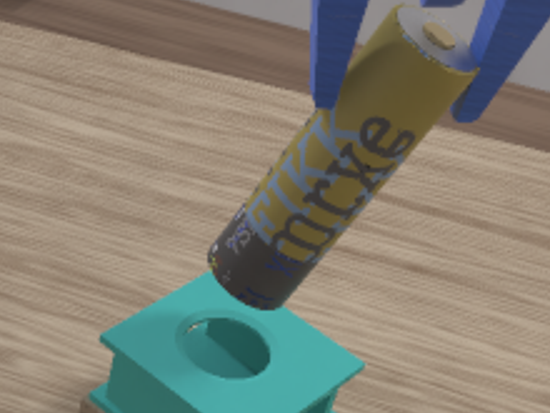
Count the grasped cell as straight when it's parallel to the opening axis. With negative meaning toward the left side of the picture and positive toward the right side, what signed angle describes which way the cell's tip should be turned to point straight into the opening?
+20°
